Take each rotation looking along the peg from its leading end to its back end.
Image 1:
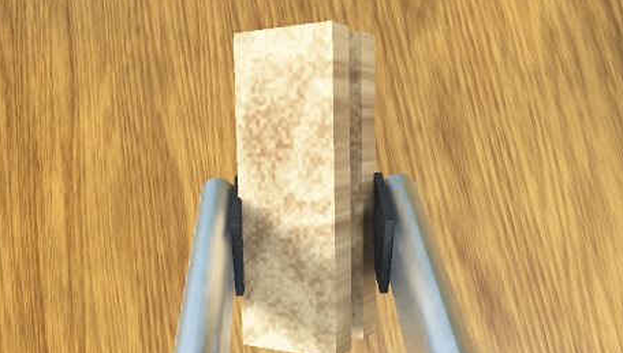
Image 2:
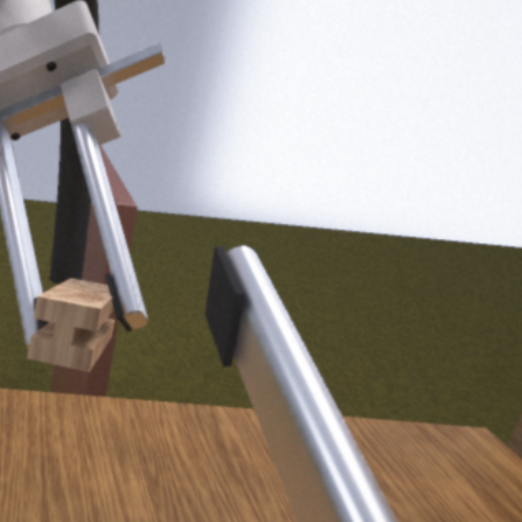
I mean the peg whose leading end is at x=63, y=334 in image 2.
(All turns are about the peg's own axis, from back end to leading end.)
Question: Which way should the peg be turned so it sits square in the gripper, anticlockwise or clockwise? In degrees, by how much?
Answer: 29° anticlockwise
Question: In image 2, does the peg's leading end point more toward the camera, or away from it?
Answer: toward
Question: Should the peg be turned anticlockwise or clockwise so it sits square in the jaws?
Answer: anticlockwise
